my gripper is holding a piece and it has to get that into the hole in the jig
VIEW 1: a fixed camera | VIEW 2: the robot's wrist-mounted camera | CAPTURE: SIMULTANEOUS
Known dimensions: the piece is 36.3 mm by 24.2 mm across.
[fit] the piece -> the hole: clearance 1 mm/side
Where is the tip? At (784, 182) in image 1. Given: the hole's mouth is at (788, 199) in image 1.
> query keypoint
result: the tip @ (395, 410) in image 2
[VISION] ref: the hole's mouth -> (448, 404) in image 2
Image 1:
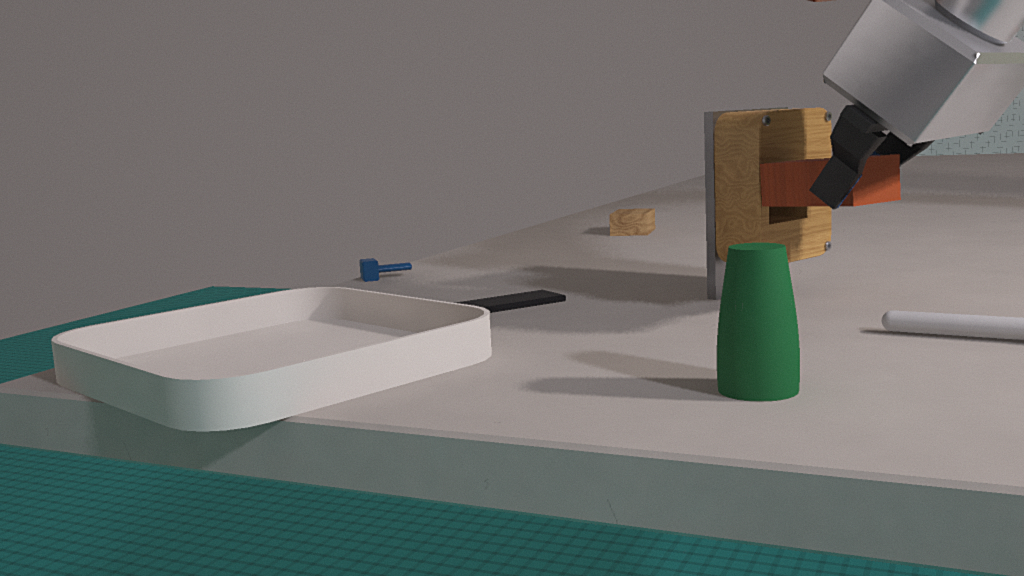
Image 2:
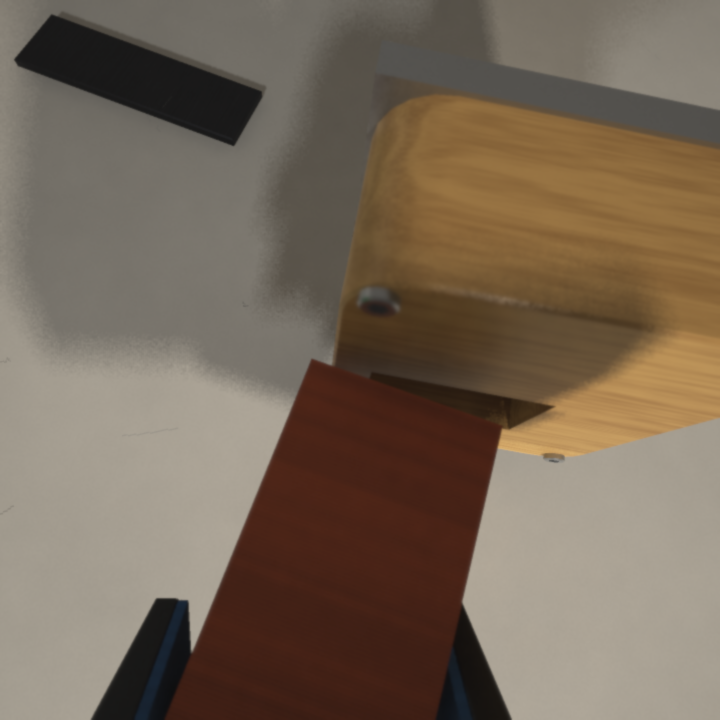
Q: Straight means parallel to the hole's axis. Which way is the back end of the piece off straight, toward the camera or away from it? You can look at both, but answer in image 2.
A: Toward the camera, by 4.6°.

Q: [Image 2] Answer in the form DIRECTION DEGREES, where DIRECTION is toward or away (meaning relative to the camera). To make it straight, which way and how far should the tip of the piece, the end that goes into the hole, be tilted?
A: toward 4.6

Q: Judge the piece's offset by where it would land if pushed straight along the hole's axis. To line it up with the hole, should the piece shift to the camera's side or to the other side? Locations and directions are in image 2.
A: the other side

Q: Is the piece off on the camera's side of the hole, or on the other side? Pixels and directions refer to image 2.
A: the camera's side

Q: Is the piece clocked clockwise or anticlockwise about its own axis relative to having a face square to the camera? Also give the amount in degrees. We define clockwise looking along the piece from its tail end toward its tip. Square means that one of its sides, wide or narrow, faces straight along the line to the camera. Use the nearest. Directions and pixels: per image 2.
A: 4.2° clockwise

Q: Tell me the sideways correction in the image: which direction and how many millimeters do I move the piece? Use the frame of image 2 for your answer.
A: Right, 10.9 mm

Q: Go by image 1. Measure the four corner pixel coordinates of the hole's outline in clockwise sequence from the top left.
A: (768, 179), (807, 174), (807, 217), (769, 224)

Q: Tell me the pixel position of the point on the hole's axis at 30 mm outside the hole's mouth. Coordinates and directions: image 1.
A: (833, 200)

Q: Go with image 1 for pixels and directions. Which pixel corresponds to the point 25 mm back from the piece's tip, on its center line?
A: (817, 181)

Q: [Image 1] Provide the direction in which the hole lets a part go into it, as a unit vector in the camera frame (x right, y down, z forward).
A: [-0.65, -0.10, 0.76]

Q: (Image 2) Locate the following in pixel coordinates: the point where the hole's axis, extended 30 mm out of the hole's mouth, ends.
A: (432, 542)

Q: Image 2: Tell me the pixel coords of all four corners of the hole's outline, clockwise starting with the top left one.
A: (371, 371), (556, 406), (508, 429), (359, 402)

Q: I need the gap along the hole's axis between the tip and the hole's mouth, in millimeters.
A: 6.3

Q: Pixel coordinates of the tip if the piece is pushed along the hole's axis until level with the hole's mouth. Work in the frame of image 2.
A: (399, 380)

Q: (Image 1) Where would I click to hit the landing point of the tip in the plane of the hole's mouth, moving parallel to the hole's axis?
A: (775, 182)
